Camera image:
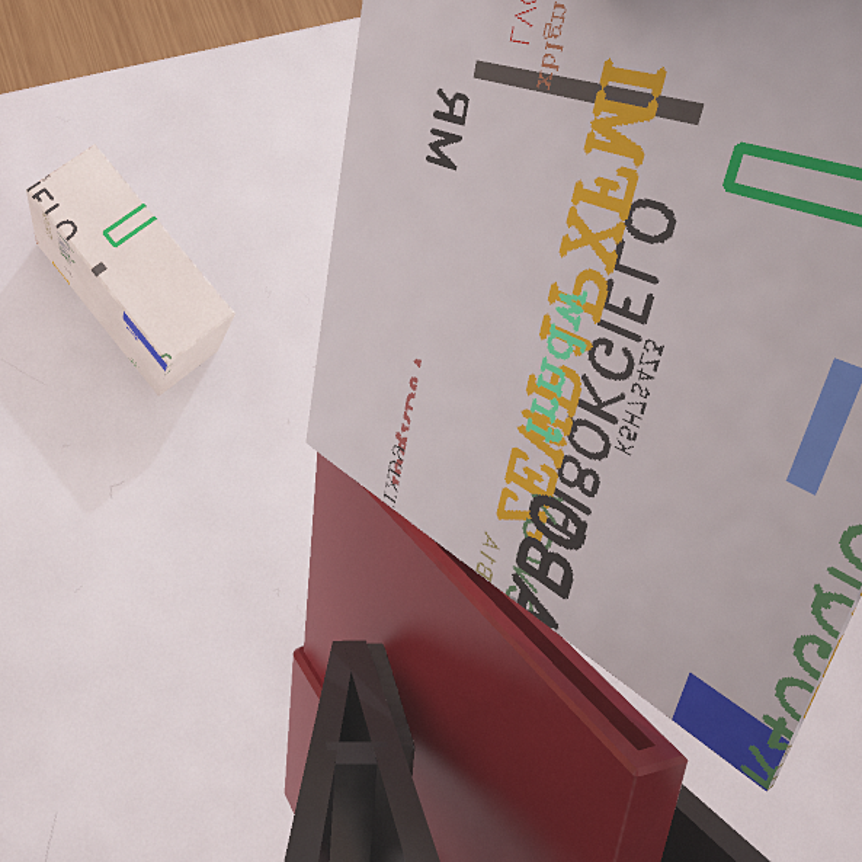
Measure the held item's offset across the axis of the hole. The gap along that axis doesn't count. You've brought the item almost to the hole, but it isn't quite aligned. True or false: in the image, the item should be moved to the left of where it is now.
True

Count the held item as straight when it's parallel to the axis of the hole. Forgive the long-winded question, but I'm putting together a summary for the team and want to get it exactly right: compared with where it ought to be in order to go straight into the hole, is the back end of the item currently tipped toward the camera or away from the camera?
Toward

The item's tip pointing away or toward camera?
away

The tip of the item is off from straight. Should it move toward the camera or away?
toward

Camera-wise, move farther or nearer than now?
Farther

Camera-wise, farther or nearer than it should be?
Nearer

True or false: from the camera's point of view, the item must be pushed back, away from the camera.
True

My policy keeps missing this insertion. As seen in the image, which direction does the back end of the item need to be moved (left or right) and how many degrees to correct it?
Left, 4 degrees

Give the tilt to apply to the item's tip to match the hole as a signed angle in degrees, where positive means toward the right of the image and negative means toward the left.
+4°

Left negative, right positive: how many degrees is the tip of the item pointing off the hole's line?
-4°

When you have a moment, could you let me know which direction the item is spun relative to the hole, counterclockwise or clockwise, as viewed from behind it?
Counterclockwise

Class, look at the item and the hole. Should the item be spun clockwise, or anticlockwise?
clockwise

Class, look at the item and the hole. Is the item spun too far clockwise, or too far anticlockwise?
anticlockwise
